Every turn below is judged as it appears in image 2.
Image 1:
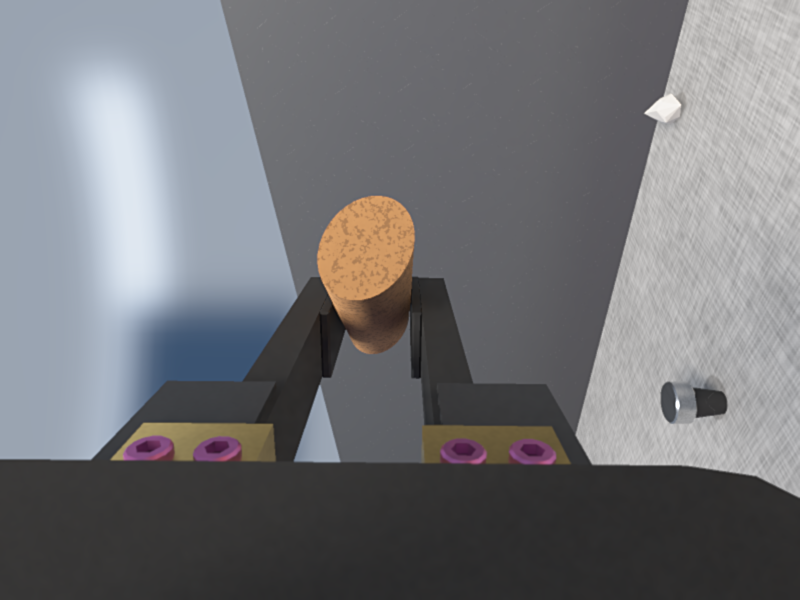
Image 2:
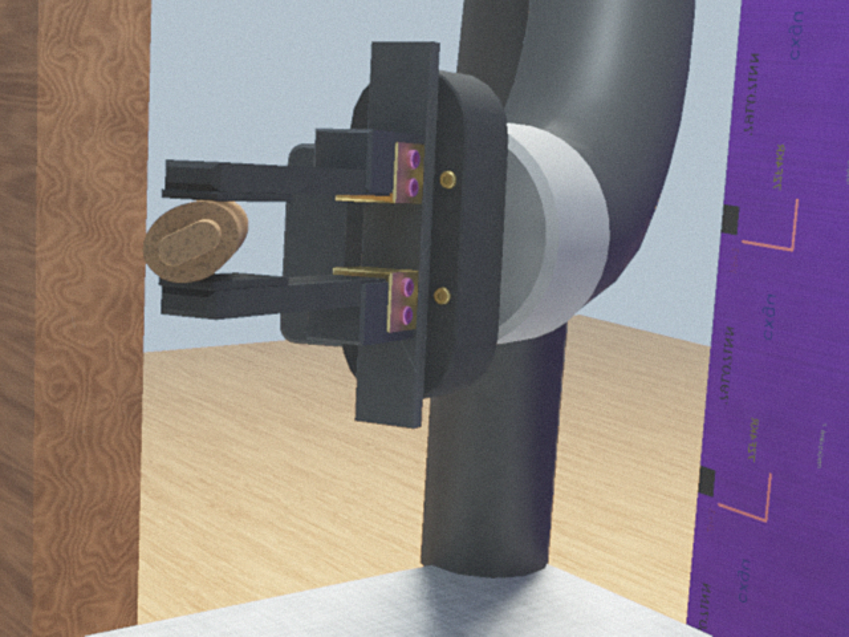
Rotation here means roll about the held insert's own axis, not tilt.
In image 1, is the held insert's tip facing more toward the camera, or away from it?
away
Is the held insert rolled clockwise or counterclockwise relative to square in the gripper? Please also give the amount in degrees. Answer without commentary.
counterclockwise, 28 degrees
